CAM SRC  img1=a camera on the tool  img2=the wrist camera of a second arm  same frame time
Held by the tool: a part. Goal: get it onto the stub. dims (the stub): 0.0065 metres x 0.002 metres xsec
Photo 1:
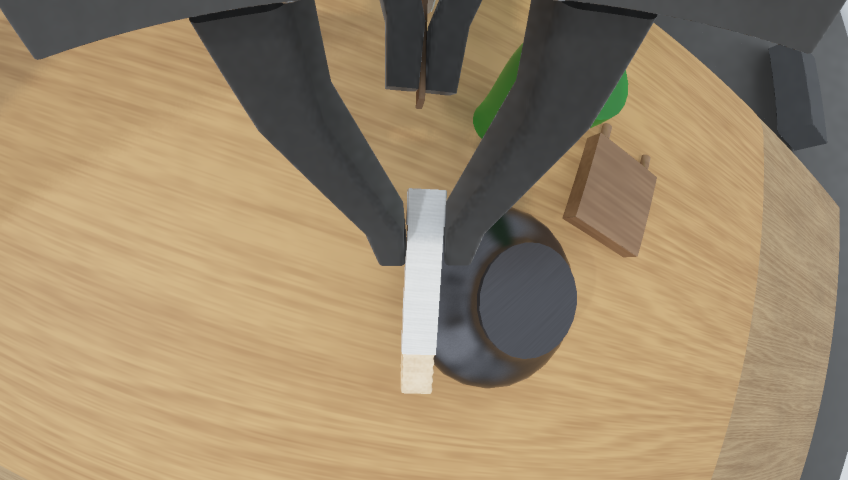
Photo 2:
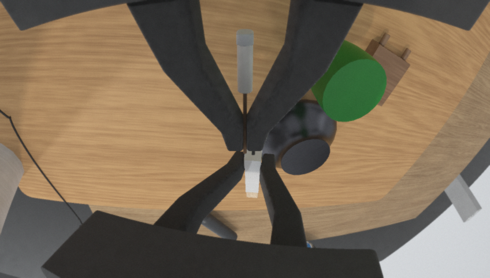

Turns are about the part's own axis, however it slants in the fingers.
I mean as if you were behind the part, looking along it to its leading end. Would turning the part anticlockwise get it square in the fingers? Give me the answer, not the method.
yes
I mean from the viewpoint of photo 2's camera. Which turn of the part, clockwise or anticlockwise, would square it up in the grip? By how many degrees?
3° clockwise
